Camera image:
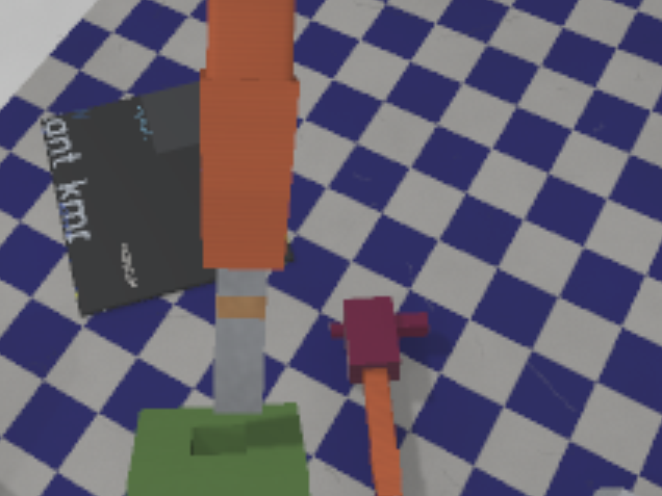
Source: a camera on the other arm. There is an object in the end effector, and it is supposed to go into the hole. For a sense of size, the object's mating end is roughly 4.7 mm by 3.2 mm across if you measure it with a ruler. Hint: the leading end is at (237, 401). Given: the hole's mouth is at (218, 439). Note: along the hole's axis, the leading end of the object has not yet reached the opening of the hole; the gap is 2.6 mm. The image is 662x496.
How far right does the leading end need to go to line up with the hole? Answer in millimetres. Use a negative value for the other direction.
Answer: -1.4
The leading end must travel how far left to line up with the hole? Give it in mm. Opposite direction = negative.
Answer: 1.4
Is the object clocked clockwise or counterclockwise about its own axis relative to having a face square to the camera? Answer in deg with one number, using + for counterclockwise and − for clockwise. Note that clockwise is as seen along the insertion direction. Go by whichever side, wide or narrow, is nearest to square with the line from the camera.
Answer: 1.9
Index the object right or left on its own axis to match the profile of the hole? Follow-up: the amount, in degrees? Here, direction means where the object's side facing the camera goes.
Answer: Left, 0.5°
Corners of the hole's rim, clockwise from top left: (192, 426), (244, 424), (246, 453), (190, 456)
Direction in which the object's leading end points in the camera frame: [-0.03, 1.00, 0.08]
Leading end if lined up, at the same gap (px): (216, 402)
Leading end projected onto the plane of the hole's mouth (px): (238, 439)
